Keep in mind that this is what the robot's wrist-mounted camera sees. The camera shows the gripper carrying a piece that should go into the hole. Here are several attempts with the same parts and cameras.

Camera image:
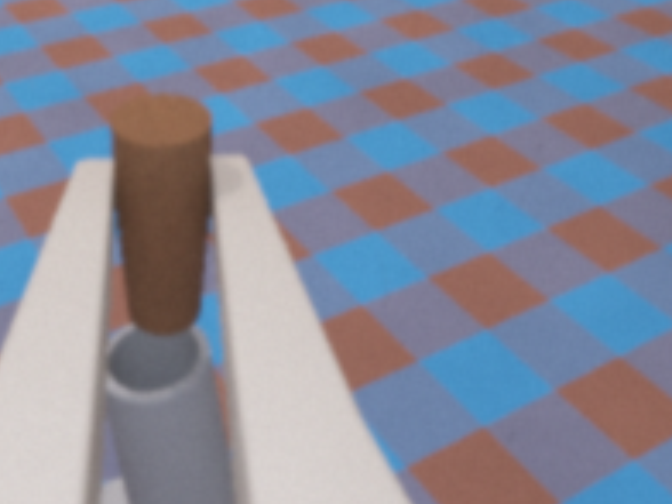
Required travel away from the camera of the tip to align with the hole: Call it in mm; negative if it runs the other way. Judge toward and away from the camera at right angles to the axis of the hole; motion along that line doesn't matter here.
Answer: -2.9

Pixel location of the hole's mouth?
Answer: (153,355)

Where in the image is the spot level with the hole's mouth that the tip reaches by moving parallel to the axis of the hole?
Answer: (170,336)

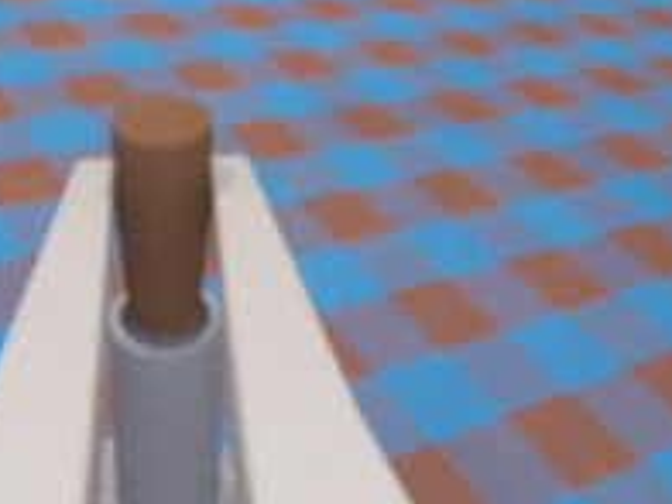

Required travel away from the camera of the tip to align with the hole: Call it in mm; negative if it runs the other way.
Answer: 0.0

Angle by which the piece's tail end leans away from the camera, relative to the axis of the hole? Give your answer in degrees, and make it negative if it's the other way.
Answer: 0.0

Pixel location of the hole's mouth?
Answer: (164,314)

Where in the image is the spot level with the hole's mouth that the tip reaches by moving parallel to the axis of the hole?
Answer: (164,314)

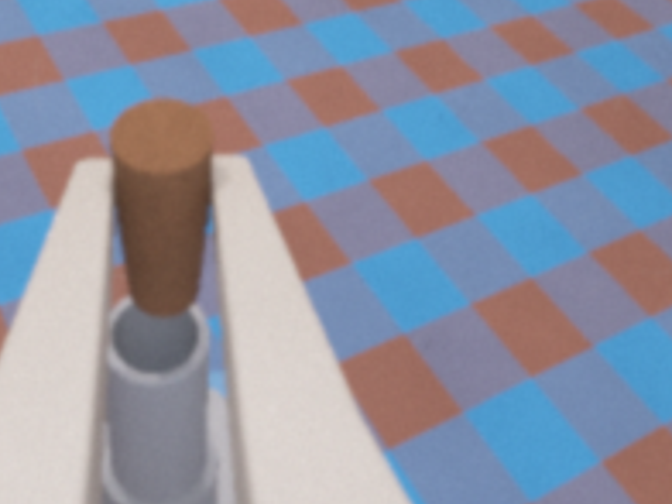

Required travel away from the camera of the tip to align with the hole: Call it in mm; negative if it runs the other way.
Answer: -2.2

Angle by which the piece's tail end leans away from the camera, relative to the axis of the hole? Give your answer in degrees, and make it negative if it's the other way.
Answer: 0.0

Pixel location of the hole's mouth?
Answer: (155,333)

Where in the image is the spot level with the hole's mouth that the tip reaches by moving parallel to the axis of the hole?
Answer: (164,320)

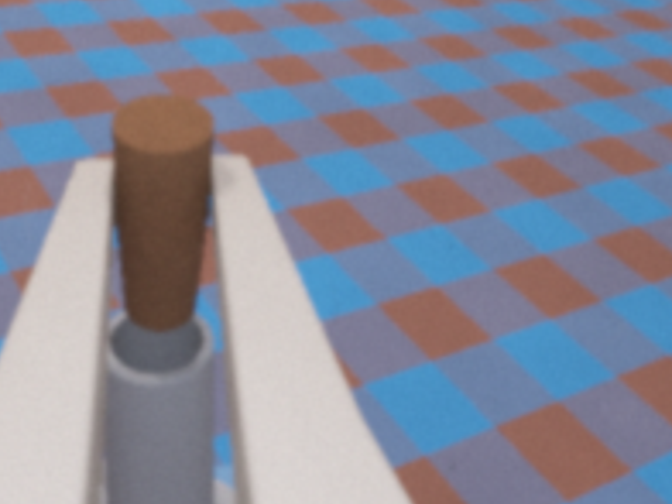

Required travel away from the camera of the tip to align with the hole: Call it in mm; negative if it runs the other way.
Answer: -4.5

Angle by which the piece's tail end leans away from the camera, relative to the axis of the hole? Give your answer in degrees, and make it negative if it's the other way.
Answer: -3.6

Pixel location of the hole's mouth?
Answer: (156,339)

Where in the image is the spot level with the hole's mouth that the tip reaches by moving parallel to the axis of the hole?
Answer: (160,317)

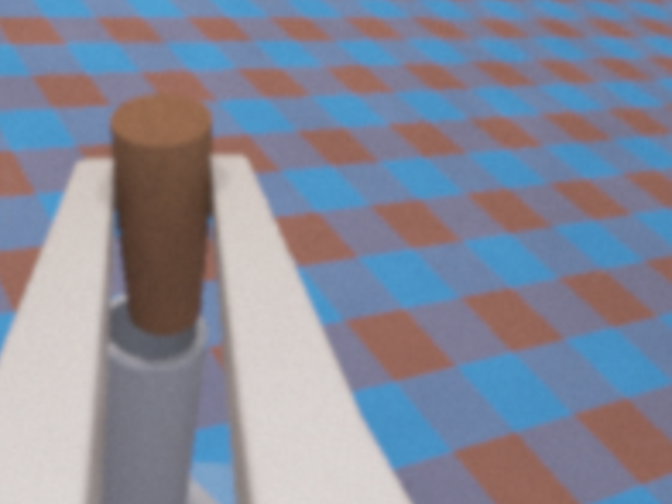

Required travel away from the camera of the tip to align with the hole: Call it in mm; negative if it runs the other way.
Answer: -0.8

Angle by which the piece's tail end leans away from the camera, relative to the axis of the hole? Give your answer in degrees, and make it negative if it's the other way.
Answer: -0.7

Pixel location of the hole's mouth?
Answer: (151,326)

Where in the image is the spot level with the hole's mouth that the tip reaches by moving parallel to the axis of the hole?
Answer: (163,323)

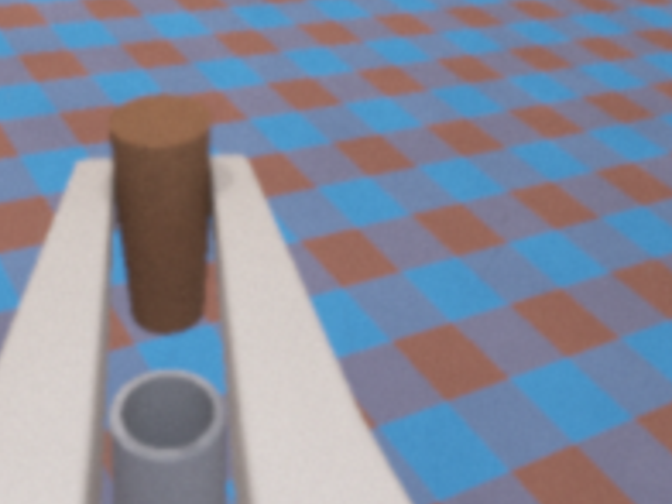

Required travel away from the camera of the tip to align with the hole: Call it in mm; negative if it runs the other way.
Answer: -7.4

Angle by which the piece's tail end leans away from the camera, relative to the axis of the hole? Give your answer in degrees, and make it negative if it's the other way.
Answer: -0.4

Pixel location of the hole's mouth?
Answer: (167,410)

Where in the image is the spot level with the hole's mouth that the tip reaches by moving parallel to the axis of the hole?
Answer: (169,372)

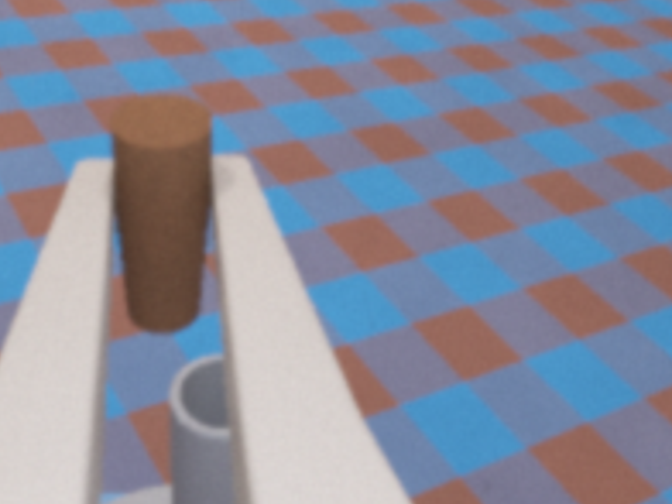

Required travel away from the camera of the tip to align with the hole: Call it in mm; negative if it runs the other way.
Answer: 1.1

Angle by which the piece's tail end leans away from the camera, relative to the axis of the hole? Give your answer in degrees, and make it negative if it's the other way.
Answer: 0.1

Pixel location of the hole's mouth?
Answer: (223,393)

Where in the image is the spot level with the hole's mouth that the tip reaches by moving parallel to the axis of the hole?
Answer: (165,399)

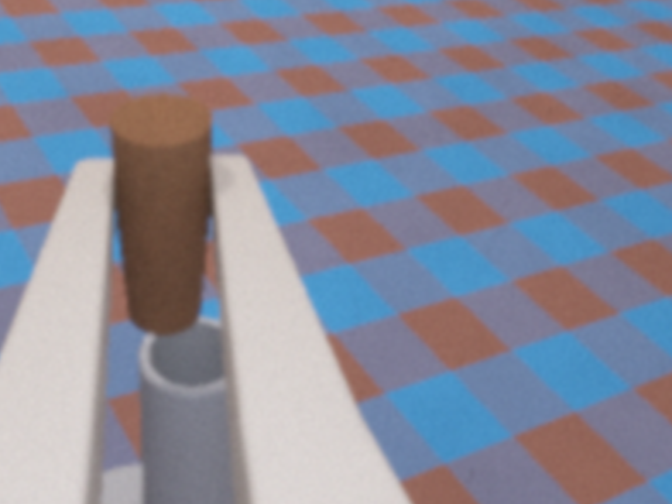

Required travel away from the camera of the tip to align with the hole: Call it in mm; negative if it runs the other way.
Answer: 2.3

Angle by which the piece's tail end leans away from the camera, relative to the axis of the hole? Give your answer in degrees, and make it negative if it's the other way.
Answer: 0.0

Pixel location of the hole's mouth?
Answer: (193,352)

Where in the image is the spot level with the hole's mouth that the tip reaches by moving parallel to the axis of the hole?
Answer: (165,364)
